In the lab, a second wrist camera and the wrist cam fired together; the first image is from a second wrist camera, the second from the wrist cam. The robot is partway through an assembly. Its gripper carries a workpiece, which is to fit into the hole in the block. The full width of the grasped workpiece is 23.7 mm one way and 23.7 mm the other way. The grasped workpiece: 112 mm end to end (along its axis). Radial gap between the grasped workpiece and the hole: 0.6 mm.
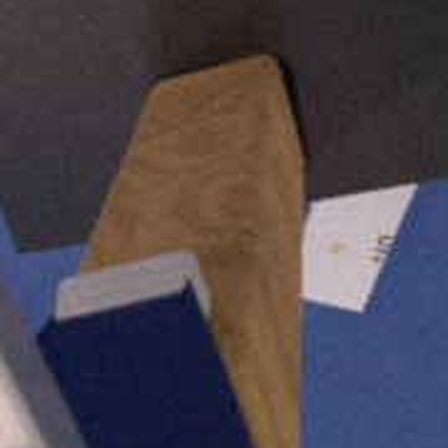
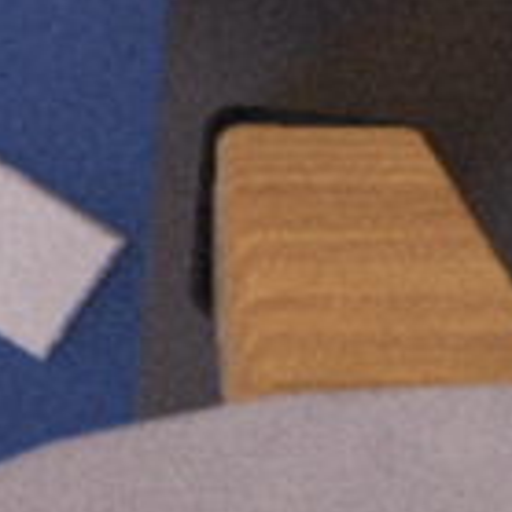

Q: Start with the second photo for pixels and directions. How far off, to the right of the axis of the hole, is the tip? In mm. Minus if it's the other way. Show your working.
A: Tip at (320, 226), hole at (311, 223)
Gap along the axis ≈ 2.2 mm
Pushed straight in, it lands at (322, 221)
Its miss has a component of 10.1 px to the right
Scale that way ≈ 8.65 px/mm
Offset = 10.1 / 8.65 = 1.2 mm
Answer: 1.2

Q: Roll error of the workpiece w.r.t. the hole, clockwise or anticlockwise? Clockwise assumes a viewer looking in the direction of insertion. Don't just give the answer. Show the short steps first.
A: Across its tip, its midline runs from (215, 227) to (422, 226)
Matched to the hole, that would run from (216, 219) to (422, 233)
So it's rolled about 4° anticlockwise
Answer: Anticlockwise

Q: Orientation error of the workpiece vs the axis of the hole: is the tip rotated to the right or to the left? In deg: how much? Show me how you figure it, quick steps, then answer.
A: Tip at (320, 226)
50 mm back along its center line: (366, 378)
If it were straight, that would be at (273, 387)
The difference has a component of 86.6 px to the right
At about 11.41 px/mm, that's 86.6 / 11.41 = 7.6 mm
Its rear end leans asin(7.6 / 50) = 9° that way, so its tip points to the left
Answer: Left, 9 deg

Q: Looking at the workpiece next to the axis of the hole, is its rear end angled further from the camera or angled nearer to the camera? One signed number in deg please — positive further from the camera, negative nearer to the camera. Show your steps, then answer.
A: Tip at (320, 226)
50 mm back along its center line: (366, 378)
If it were straight, that would be at (273, 387)
The difference has a component of 30.1 px nearer to the camera
At about 10.55 px/mm, that's 30.1 / 10.55 = 2.9 mm
Its rear end leans asin(2.9 / 50) = 3° that way, so its tip points further from the camera
Answer: -3
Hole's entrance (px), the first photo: (232, 129)
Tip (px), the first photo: (228, 129)
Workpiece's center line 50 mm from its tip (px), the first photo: (206, 242)
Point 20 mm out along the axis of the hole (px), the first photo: (231, 183)
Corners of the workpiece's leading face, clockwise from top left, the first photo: (147, 85), (274, 51), (307, 172), (185, 202)
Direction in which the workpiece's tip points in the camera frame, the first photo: [0.09, -0.44, 0.89]
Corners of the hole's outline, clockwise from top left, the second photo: (212, 108), (429, 134), (405, 333), (194, 311)
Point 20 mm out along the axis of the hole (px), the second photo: (294, 276)
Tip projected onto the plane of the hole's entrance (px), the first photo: (228, 123)
